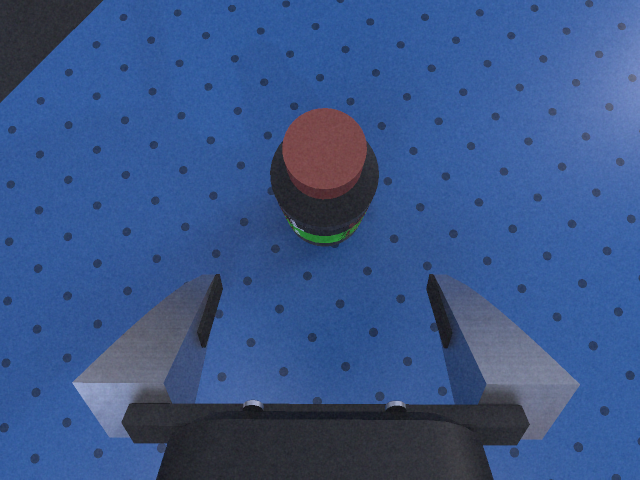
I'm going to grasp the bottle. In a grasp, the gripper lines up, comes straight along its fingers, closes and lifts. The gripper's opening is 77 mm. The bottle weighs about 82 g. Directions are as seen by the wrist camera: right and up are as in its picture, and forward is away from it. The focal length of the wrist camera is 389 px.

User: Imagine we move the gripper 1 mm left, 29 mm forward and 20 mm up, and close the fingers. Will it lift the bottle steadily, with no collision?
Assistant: No

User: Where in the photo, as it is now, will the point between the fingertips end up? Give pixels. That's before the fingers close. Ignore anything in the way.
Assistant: (322, 229)

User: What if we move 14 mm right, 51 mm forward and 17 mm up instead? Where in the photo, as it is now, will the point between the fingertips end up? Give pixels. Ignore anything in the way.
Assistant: (350, 237)

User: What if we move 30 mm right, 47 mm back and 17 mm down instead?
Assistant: (445, 366)

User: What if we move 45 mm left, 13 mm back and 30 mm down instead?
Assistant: (192, 372)

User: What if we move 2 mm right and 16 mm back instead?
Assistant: (329, 286)
